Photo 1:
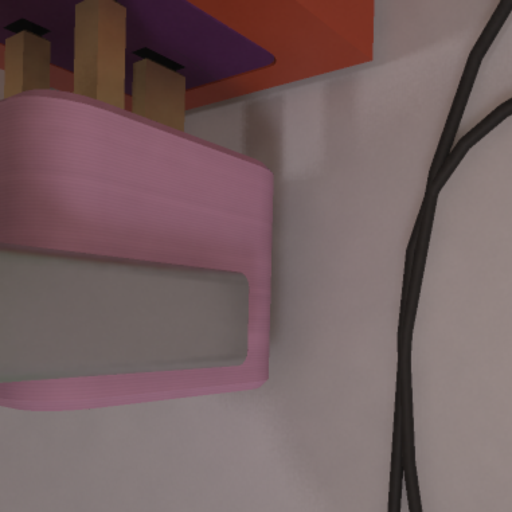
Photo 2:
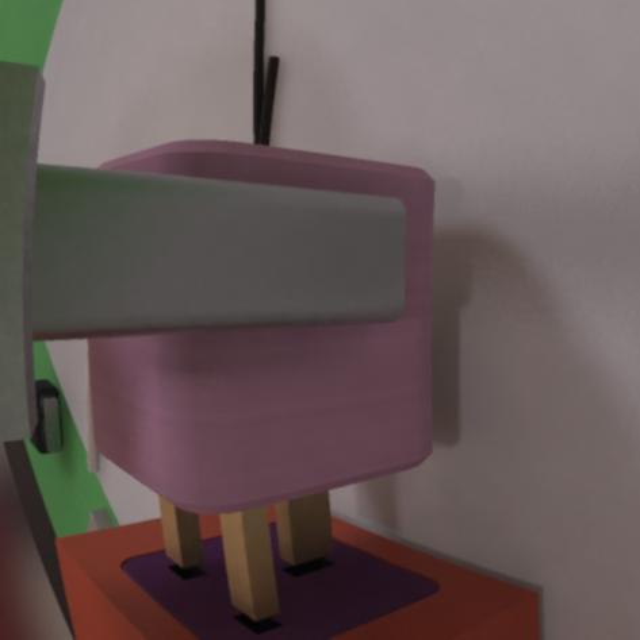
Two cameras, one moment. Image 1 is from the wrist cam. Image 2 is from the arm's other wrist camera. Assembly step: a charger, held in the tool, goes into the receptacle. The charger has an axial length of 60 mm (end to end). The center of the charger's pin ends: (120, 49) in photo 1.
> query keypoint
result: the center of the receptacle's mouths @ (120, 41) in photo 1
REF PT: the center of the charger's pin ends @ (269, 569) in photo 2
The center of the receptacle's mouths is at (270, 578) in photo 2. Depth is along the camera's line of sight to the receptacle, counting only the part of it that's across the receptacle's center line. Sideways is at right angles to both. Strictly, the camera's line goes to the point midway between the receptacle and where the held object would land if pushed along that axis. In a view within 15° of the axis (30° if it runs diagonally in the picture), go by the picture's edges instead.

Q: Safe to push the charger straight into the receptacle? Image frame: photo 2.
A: Yes. It's lined up and straight, so guide it straight in.
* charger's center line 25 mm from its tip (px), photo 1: (117, 189)
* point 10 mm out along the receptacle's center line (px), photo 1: (118, 97)
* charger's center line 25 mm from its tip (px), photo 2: (255, 411)
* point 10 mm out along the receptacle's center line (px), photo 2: (263, 518)
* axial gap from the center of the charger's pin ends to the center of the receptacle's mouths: 1.5 mm
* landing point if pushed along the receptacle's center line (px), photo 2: (270, 578)
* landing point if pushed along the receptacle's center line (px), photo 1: (120, 41)
